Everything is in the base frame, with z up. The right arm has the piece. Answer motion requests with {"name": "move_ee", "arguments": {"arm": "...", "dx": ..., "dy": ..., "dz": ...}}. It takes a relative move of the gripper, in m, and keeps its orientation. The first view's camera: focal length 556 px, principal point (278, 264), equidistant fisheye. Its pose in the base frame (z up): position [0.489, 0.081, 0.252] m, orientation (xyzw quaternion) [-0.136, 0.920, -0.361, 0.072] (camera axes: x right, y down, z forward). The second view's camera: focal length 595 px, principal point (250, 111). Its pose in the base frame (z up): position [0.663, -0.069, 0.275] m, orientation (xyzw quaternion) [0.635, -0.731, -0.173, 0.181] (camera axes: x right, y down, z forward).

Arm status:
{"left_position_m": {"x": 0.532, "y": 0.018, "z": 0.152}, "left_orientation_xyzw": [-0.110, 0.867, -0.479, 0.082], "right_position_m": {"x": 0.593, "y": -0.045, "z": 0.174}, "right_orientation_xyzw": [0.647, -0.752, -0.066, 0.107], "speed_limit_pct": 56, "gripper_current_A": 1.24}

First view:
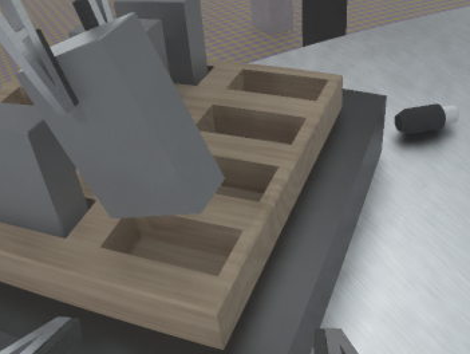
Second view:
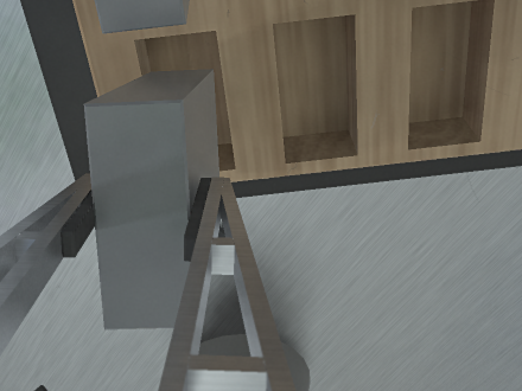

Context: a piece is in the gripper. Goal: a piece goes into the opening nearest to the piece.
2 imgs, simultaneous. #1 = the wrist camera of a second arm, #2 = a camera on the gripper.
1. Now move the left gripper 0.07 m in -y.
{"name": "move_ee", "arguments": {"arm": "left", "dx": 0.000, "dy": -0.070, "dz": 0.000}}
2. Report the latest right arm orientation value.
[0.647, -0.752, -0.066, 0.107]
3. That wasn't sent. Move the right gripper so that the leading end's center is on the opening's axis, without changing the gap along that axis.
{"name": "move_ee", "arguments": {"arm": "right", "dx": 0.002, "dy": 0.000, "dz": 0.000}}
